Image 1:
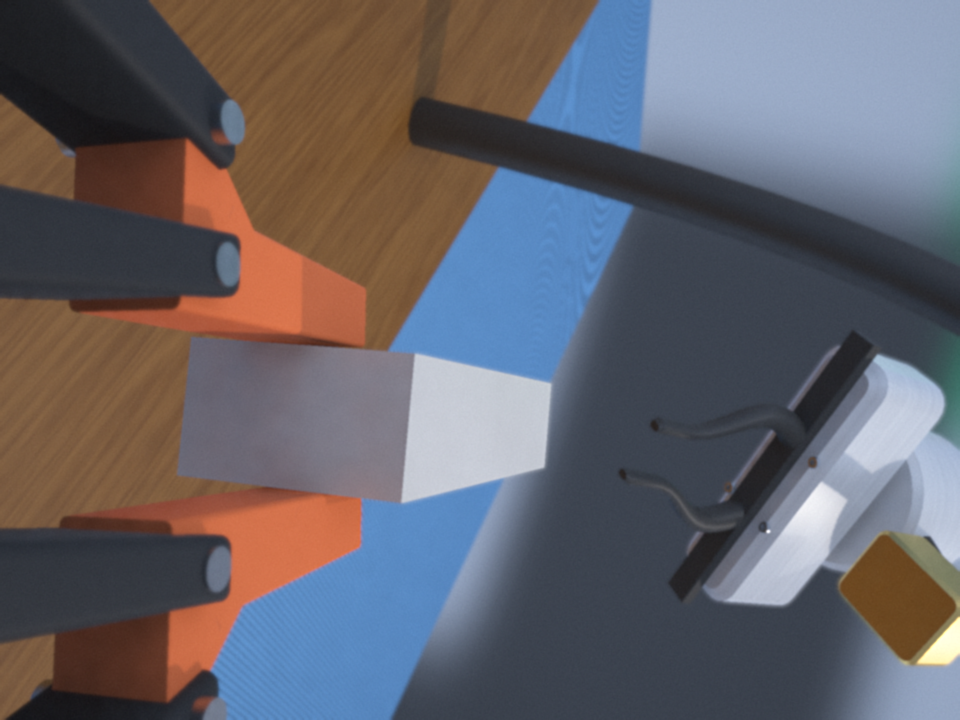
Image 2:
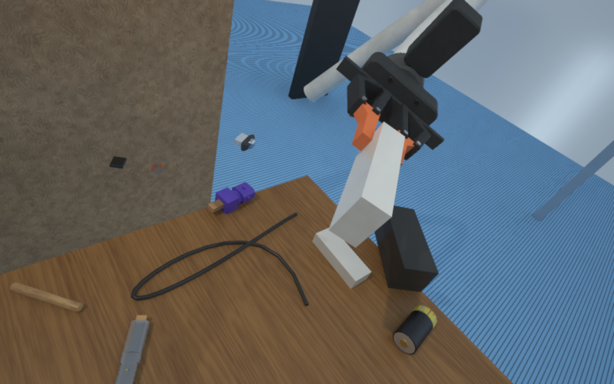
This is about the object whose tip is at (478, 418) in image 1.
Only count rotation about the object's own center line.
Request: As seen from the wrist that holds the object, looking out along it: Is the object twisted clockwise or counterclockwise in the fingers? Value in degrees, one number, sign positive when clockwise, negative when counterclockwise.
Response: 4.5

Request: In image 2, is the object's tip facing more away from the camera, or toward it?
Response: toward
